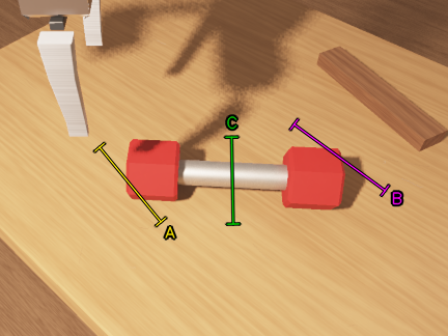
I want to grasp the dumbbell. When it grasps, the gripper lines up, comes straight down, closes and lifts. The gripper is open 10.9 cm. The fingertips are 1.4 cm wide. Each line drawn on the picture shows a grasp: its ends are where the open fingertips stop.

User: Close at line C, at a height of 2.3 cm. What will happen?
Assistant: It's held firmly, and lifts cleanly.
